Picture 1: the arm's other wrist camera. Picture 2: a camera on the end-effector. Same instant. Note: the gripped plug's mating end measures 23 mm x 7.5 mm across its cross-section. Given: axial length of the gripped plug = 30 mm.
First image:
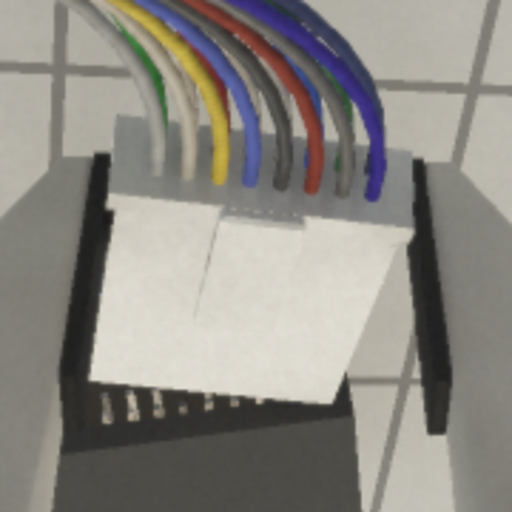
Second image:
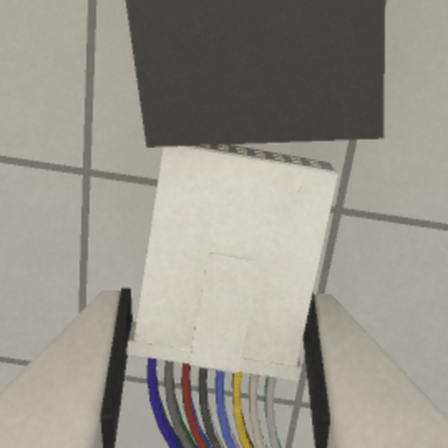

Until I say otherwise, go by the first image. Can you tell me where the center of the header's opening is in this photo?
[192, 382]
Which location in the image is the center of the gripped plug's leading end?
[212, 359]
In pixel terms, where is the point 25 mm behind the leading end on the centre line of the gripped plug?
[255, 206]
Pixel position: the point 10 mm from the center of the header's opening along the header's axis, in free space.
[179, 306]
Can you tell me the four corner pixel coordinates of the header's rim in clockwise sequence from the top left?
[72, 368], [307, 338], [317, 395], [71, 428]
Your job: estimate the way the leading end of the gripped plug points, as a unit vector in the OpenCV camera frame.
[-0.19, 0.59, 0.79]
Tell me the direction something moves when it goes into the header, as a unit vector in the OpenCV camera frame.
[0.07, 0.78, 0.63]
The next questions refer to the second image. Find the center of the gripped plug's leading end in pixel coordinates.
[251, 152]
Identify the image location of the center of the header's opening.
[266, 121]
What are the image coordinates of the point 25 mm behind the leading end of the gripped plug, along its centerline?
[219, 325]
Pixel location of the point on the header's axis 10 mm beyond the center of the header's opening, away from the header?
[271, 189]
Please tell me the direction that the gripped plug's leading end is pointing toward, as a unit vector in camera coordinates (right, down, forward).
[0.18, -0.93, -0.32]
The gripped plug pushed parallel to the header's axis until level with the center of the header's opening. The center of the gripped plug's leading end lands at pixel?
[249, 125]
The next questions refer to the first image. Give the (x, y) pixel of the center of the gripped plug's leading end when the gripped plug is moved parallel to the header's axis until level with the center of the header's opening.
[216, 387]
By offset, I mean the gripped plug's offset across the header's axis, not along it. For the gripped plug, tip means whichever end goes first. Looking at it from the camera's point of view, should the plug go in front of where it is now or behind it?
behind
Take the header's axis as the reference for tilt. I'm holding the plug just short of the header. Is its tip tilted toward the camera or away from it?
Away from the camera.
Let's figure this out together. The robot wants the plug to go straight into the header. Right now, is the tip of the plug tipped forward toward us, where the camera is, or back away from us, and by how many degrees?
Back away from us, 17 degrees.
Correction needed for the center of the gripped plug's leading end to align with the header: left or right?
Left
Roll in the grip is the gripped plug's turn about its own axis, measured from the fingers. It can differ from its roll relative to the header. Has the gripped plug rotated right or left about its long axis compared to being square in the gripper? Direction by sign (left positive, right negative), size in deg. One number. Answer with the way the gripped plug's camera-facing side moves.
1
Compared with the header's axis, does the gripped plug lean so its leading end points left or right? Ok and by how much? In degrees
Left, 12°
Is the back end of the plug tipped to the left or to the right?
right
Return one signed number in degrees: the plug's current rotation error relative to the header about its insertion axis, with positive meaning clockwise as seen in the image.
6
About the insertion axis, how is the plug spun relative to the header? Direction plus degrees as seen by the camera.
CW 6°
